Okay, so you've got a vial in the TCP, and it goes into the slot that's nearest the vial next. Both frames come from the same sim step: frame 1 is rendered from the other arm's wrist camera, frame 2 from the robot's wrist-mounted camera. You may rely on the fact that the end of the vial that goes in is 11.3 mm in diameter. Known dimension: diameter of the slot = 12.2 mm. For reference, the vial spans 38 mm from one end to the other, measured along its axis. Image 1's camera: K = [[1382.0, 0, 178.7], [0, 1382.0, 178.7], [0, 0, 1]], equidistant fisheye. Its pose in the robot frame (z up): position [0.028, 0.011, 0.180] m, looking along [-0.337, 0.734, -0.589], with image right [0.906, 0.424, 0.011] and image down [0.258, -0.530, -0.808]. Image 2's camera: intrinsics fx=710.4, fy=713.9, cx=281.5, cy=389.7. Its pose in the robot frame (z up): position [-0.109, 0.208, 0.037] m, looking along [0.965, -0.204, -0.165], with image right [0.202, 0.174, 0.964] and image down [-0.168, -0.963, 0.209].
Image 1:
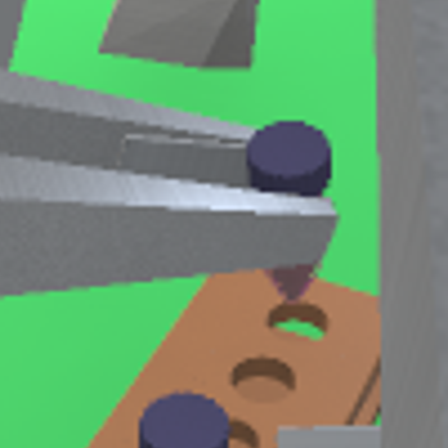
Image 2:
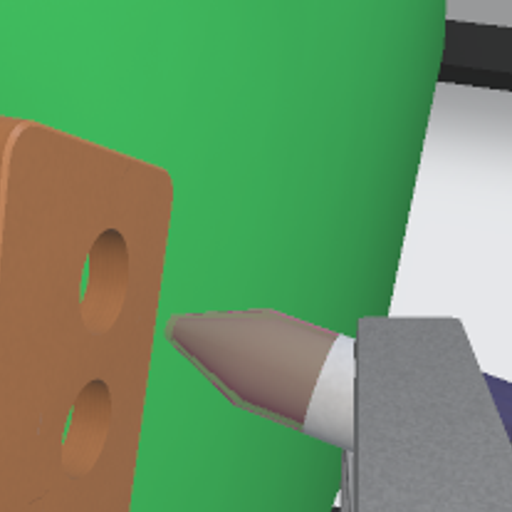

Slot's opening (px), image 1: [298, 322]
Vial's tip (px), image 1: [292, 298]
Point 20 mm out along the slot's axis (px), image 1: [305, 241]
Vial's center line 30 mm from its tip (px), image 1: [289, 181]
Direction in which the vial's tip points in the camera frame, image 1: [0.07, 0.73, 0.68]
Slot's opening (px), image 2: [106, 283]
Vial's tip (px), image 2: [170, 326]
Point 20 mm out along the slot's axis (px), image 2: [274, 316]
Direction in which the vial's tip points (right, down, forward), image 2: [-0.92, -0.35, 0.16]
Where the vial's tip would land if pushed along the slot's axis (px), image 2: [100, 311]
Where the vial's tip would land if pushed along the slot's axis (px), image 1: [289, 332]
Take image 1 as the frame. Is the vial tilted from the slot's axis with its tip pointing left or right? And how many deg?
Right, 4°
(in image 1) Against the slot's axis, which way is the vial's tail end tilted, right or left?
Left
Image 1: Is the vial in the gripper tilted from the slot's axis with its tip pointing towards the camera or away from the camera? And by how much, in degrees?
Away, 8°
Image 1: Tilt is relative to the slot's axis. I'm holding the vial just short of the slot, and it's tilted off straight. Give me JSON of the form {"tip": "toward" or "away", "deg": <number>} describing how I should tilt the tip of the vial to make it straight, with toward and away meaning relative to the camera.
{"tip": "toward", "deg": 8}
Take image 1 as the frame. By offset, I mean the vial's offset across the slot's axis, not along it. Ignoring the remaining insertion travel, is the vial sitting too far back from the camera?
No.
